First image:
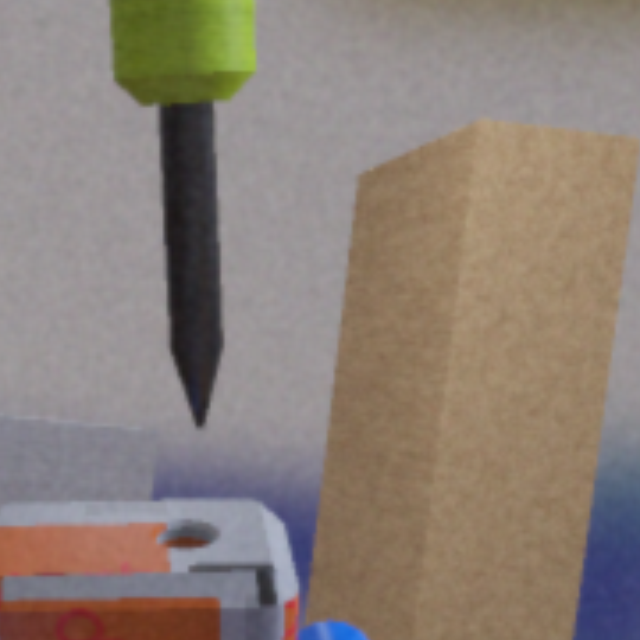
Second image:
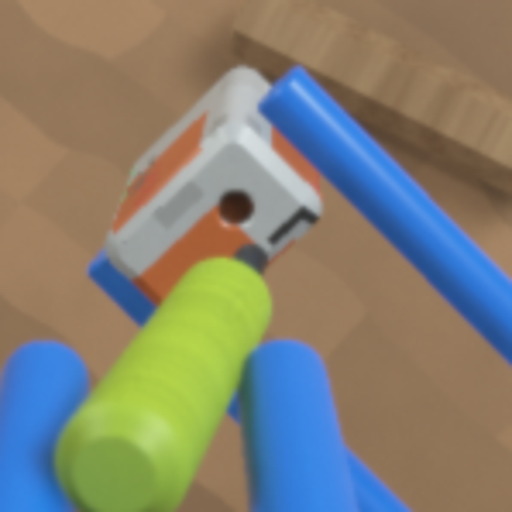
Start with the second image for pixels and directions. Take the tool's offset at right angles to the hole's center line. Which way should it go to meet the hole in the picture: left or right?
Left
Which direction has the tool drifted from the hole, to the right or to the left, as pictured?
It has drifted to the right.
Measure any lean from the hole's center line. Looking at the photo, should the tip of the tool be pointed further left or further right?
It should be pointed further left.
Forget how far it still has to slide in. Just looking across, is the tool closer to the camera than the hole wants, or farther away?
farther away
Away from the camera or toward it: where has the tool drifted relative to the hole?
Away from it
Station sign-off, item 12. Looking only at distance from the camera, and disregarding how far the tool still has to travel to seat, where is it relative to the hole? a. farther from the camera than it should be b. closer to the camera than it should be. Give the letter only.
a
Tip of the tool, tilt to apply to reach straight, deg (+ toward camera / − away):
4.3°
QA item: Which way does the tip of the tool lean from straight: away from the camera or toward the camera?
The tip leans 4.3° away from the camera.
